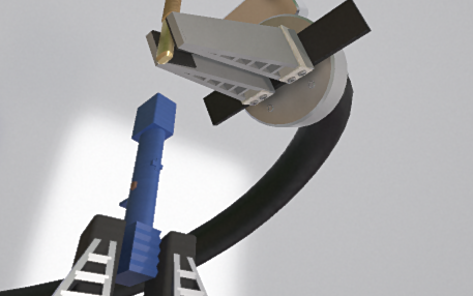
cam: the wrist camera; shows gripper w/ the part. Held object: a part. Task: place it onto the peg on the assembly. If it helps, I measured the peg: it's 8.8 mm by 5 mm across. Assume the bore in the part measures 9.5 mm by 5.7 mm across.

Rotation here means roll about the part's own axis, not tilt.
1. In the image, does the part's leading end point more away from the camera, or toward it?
away

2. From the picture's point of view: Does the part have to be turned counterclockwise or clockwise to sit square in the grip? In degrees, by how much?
16 deg counterclockwise

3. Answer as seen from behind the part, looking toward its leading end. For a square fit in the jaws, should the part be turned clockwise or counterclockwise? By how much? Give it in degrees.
16 deg counterclockwise
